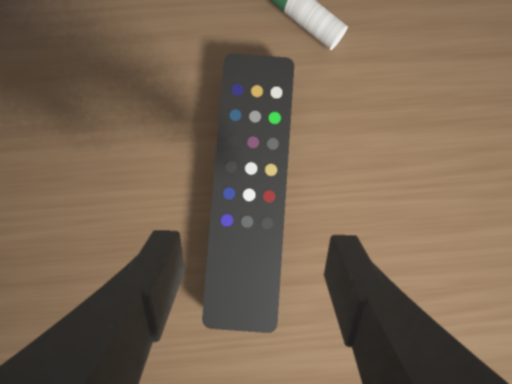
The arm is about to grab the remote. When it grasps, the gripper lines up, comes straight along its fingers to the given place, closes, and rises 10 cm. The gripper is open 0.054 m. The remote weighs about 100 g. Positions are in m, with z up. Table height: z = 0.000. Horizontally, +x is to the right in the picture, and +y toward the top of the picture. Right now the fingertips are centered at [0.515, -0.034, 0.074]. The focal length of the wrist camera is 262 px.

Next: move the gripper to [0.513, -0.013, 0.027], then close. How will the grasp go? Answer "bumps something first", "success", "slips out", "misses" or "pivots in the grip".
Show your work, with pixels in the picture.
Open fingertips: [202, 200] and [298, 202]
Their height above the table: 0.027 m
Way in: clear.
Between the pads: nothing. They close 0.006 m short of it.
Answer: misses

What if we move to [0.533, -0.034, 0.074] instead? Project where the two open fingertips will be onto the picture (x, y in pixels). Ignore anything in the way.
[230, 252] and [374, 256]

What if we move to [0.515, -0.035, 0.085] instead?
[174, 260] and [334, 264]
